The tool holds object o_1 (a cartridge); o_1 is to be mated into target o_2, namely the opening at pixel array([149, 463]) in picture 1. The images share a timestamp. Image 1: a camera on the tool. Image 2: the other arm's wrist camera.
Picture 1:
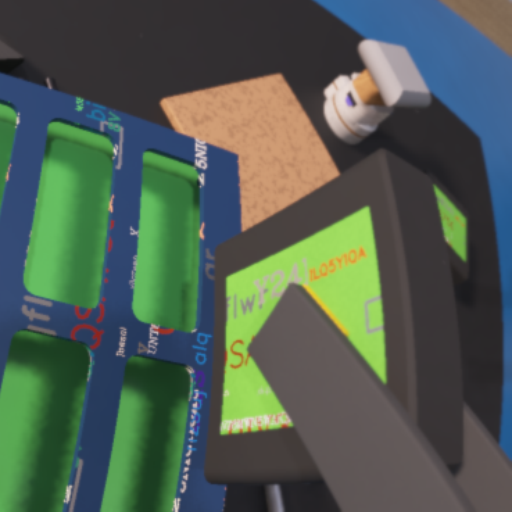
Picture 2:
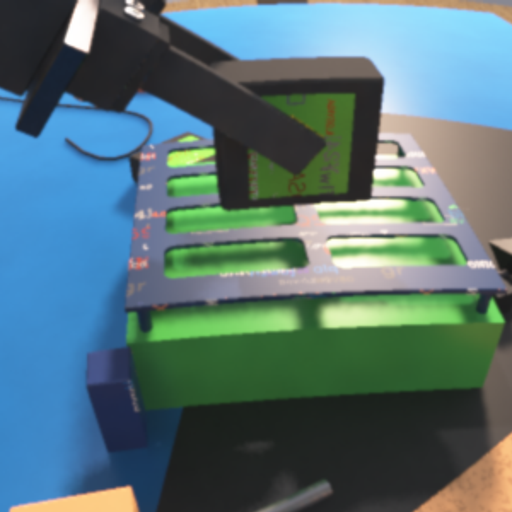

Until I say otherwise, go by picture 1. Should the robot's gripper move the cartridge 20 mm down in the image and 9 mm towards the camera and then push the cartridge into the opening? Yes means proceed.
No. Tilt the cartridge's tail end 5° towards the camera, pivoting on its leading end. Roll it 2° clockwise, as seen from its tail end. Then make that move, and slide it straight in.

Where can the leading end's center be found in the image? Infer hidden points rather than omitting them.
(242,363)

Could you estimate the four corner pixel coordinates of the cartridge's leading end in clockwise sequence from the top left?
(214,247), (268,264), (262,480), (203,479)

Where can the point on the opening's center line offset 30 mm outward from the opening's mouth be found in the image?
(222,461)

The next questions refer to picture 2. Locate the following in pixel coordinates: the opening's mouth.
(235,256)

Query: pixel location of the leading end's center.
(293,191)

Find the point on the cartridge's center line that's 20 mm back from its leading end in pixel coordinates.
(294,143)

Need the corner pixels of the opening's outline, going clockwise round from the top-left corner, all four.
(164,246), (302,236), (311,268), (163,279)

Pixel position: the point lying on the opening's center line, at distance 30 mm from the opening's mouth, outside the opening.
(231,187)

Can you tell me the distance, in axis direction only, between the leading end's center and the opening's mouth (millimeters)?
29

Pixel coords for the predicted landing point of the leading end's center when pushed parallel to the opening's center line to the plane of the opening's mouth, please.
(292,258)

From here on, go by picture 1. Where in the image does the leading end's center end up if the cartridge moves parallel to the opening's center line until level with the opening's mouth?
(172,383)
